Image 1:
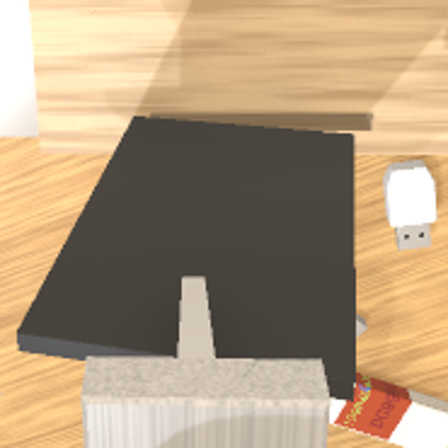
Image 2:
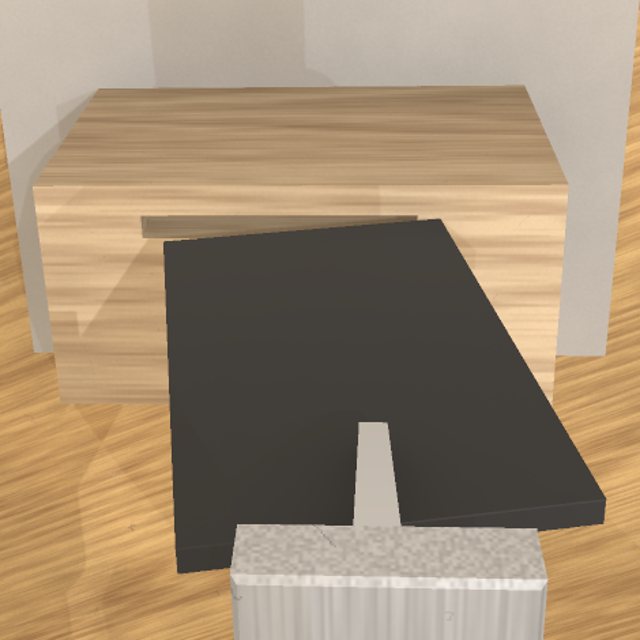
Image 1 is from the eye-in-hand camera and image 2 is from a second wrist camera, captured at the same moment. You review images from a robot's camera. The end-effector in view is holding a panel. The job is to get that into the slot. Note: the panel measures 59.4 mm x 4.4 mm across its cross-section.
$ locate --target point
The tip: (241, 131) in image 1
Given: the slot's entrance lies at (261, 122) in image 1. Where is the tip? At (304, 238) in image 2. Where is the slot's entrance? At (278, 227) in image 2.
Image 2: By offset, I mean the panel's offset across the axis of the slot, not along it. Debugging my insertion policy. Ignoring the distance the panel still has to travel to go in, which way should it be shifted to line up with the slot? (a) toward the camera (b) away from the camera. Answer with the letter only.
b
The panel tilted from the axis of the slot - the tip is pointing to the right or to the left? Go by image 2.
left
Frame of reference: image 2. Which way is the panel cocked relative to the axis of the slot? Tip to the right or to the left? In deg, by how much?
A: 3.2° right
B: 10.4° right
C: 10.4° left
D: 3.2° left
C
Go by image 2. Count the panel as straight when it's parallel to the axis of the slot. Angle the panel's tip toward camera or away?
toward
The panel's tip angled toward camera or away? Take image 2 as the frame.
away
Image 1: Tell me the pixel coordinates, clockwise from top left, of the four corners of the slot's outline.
(151, 113), (373, 113), (371, 130), (151, 130)
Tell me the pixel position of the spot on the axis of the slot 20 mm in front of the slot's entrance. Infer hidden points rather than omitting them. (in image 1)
(267, 157)
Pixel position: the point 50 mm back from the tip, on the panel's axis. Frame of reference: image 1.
(213, 235)
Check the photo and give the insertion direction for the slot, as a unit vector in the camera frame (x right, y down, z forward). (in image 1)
[0.05, -0.38, 0.92]
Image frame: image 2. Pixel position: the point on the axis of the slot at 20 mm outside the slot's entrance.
(271, 271)
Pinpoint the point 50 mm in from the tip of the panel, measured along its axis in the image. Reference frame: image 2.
(344, 369)
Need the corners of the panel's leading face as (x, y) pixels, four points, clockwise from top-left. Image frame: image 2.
(163, 241), (440, 218), (439, 236), (164, 259)
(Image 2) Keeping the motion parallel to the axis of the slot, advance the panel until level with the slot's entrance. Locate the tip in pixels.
(305, 227)
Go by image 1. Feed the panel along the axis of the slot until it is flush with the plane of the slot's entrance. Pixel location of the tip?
(239, 122)
